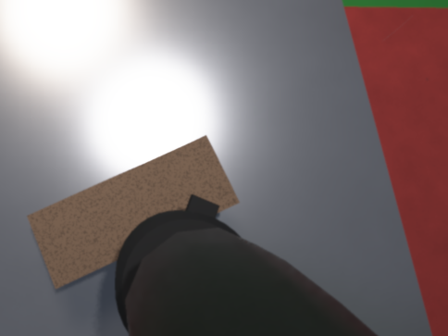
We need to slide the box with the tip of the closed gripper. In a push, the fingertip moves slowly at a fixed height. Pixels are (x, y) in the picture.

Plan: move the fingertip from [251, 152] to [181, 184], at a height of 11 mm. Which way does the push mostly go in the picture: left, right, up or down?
left

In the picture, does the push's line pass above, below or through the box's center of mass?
Through it

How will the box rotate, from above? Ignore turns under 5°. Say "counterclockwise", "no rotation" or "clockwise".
no rotation
